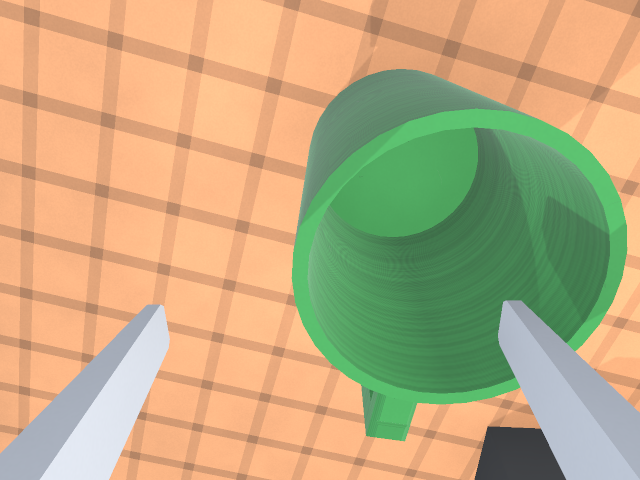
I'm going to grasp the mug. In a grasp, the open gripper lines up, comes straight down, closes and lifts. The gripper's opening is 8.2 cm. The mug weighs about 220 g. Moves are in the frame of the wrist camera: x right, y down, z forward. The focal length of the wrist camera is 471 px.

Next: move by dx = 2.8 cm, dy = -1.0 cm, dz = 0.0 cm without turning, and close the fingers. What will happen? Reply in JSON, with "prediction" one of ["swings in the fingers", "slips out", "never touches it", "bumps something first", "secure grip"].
{"prediction": "secure grip"}

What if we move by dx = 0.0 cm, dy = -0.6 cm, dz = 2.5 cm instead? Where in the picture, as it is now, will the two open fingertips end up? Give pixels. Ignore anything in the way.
(193, 289) and (468, 286)

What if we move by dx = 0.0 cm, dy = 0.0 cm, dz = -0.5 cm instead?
(159, 326) and (509, 322)
